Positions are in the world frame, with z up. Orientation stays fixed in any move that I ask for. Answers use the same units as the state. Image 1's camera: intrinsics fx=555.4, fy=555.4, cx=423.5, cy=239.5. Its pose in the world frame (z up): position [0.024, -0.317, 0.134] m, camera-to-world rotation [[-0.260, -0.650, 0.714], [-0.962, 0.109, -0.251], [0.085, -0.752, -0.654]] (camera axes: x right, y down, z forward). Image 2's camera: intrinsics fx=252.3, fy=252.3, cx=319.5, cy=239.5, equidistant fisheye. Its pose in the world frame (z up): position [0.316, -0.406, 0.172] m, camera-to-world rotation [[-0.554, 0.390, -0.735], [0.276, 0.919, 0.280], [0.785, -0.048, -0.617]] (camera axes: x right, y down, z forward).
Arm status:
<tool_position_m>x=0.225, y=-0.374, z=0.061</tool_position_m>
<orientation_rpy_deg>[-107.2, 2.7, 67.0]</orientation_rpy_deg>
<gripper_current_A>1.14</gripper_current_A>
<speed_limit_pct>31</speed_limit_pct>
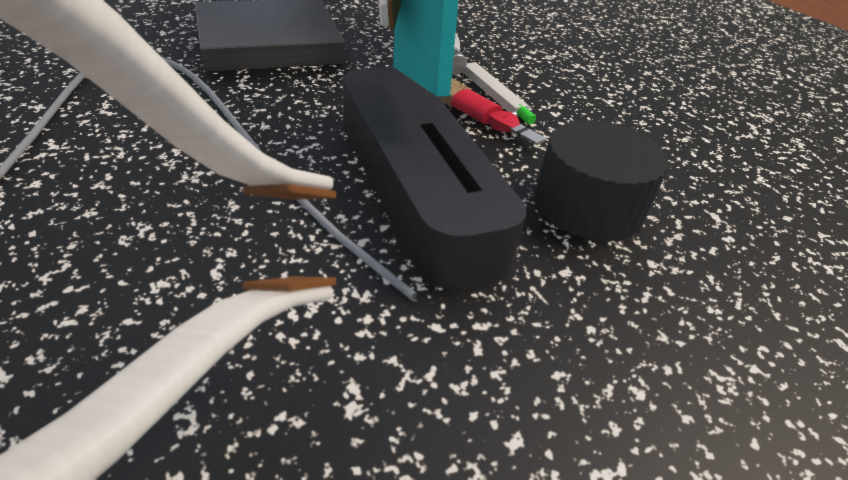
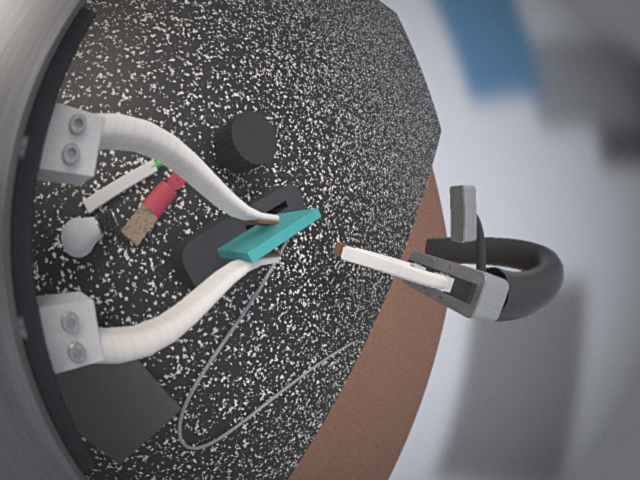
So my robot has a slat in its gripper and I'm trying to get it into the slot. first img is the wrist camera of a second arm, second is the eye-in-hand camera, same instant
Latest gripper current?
1.14 A
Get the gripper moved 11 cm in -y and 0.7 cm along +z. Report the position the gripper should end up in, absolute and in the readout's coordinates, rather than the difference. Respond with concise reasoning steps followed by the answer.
Now at x=0.225, y=-0.374, z=0.061
Move by x=0.000, y=-0.110, z=0.007
x: 0.225 + 0.000 = 0.225
y: -0.374 - 0.110 = -0.484
z: 0.061 + 0.007 = 0.068
=> x=0.225, y=-0.484, z=0.068
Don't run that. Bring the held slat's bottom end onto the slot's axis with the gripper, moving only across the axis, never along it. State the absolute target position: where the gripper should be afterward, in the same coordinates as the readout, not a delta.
x=0.192, y=-0.378, z=0.061
